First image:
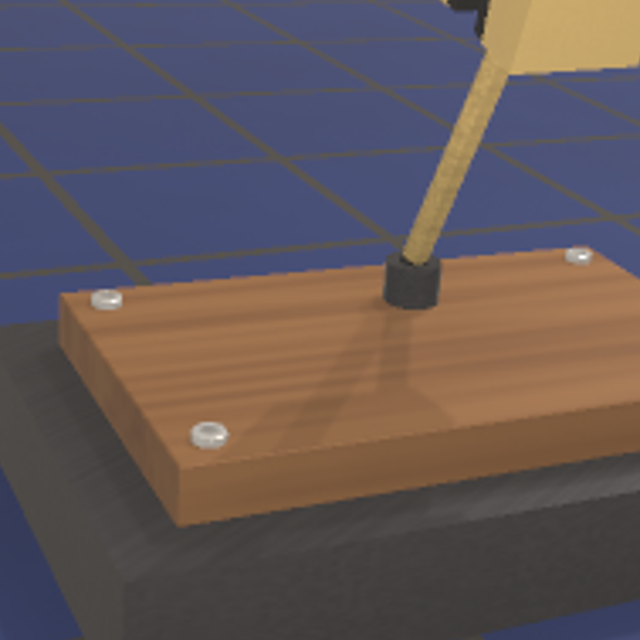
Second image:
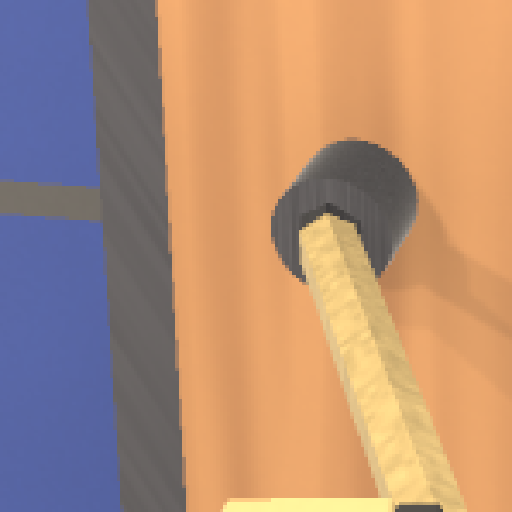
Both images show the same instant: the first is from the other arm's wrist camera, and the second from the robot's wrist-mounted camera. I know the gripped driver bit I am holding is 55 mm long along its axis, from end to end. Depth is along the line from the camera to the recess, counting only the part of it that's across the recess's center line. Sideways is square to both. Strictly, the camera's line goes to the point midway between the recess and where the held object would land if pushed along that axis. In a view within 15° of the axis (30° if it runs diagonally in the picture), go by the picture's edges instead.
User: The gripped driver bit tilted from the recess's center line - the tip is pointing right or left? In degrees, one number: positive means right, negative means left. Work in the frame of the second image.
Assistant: -23.8
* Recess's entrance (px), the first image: [414, 260]
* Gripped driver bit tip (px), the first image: [415, 255]
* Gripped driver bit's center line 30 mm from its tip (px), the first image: [477, 109]
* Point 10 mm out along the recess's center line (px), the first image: [420, 197]
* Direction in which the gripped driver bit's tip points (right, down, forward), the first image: [-0.28, 0.65, 0.70]
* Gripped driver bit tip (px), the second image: [326, 240]
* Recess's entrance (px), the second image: [331, 236]
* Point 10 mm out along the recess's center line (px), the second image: [280, 307]
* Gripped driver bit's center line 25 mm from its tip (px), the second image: [400, 442]
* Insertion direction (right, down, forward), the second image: [0.24, -0.26, 0.93]
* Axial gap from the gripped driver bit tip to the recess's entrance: 0.9 mm
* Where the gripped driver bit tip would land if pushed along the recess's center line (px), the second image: [331, 234]
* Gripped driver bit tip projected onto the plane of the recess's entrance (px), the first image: [414, 260]
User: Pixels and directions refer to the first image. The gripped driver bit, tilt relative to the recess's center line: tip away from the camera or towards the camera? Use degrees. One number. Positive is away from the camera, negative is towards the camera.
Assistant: 25.8
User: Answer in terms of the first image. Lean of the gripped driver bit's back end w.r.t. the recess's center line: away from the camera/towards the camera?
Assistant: Towards
